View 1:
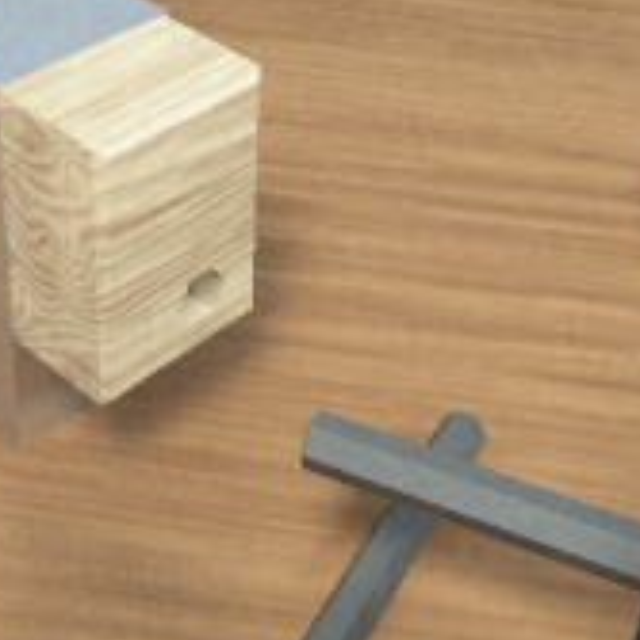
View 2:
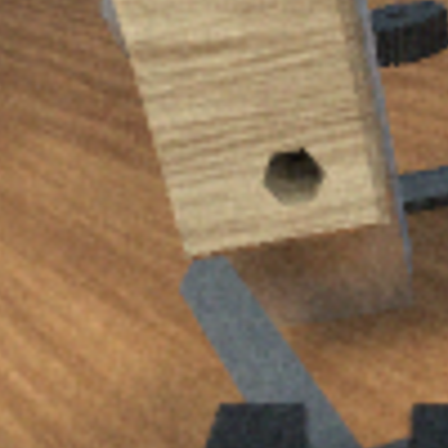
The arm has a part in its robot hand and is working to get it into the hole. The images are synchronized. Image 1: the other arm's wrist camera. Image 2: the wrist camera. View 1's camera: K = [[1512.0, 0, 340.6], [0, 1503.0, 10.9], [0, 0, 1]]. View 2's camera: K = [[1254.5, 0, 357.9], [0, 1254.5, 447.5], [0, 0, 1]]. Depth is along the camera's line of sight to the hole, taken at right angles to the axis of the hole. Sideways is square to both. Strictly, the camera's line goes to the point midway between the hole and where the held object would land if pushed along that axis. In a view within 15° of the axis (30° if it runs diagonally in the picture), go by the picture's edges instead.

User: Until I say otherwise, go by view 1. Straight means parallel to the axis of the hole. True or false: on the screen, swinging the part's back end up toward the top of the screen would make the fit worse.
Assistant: True
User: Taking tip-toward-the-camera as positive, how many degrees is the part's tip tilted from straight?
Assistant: 14 degrees
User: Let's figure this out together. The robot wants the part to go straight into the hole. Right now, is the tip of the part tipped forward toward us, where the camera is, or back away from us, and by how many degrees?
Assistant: Forward toward us, 14 degrees.
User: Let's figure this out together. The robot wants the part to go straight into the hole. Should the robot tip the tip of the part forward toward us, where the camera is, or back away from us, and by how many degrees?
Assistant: Back away from us, 14 degrees.
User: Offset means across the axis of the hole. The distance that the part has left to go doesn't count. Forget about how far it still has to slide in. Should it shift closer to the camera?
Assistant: No
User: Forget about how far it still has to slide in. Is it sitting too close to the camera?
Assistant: Yes
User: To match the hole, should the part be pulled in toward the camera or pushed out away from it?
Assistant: Pushed out
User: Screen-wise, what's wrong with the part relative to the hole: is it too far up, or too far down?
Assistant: It's too far down on the screen.
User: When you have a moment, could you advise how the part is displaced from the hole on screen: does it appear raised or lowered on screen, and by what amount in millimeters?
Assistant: Lowered, 9.6 mm
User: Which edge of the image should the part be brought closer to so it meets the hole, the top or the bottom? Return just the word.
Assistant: top
